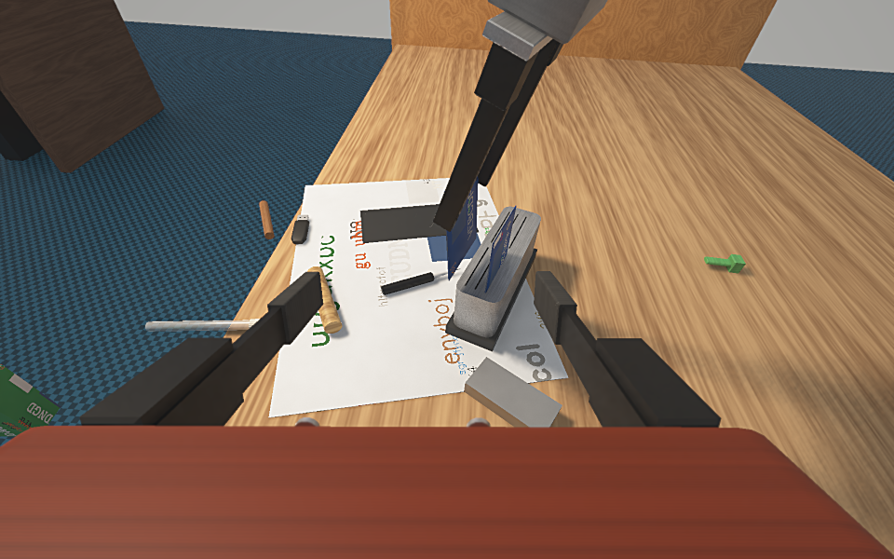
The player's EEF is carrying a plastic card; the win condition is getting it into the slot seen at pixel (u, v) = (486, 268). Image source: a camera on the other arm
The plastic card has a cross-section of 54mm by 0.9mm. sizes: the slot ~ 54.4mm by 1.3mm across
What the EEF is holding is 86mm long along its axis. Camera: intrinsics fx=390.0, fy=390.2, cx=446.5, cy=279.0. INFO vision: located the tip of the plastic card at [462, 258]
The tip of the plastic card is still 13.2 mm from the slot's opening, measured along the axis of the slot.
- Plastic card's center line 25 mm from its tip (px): [462, 236]
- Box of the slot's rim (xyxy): [474, 250, 497, 288]
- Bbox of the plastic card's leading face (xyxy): [449, 239, 475, 280]
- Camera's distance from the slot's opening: 33.8 cm
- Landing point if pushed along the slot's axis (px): [461, 270]
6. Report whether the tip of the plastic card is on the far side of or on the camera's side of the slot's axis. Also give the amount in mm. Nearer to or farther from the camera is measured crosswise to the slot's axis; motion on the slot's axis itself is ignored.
5.4 mm to the camera's side
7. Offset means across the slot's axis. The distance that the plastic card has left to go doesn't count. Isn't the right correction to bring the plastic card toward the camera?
No
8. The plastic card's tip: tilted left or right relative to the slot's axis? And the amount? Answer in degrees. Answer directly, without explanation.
4 degrees right
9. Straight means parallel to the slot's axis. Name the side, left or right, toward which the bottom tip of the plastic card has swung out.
right
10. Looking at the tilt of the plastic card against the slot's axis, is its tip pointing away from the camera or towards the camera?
Away
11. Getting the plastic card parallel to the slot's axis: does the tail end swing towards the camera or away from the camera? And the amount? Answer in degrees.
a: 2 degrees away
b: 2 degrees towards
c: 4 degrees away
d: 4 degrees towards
c
